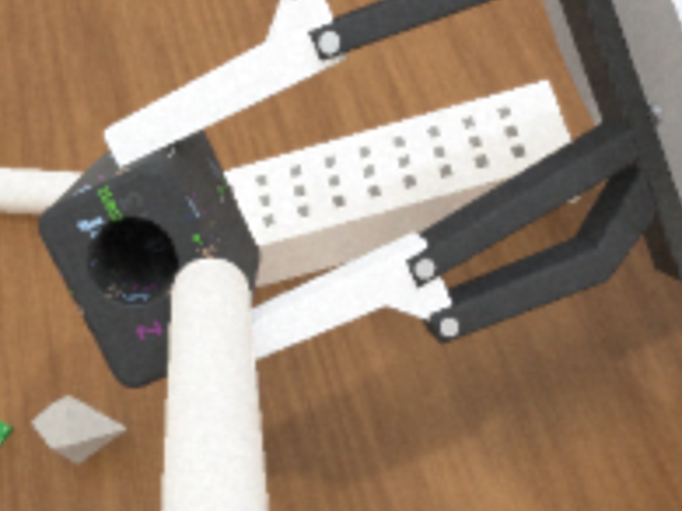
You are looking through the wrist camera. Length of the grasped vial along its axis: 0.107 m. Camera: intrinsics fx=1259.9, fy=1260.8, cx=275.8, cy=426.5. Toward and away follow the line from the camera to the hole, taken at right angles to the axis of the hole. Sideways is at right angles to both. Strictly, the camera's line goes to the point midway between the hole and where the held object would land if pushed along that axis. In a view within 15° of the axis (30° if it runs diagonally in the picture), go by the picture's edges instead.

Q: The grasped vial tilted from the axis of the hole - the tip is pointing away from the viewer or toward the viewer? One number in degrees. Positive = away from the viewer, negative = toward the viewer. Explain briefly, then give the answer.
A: Tip at [210, 292]
50 mm back along its center line: [212, 406]
If it were straight, that would be at [186, 367]
The difference has a component of 25.0 px away from the viewer
At about 5.33 px/mm, that's 25.0 / 5.33 = 4.7 mm
Its tail end leans asin(4.7 / 50) = 5° that way, so its tip points toward the viewer
So: -5
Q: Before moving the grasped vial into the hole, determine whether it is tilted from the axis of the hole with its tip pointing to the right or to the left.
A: left
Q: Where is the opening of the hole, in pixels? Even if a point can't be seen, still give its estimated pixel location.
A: [132, 262]
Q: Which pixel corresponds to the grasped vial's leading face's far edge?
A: [196, 321]
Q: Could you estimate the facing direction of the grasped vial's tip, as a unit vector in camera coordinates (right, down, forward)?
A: [-0.05, -0.50, 0.87]
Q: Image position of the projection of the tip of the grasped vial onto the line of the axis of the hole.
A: [130, 266]
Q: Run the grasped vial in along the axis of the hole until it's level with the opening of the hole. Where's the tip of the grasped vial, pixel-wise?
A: [212, 288]
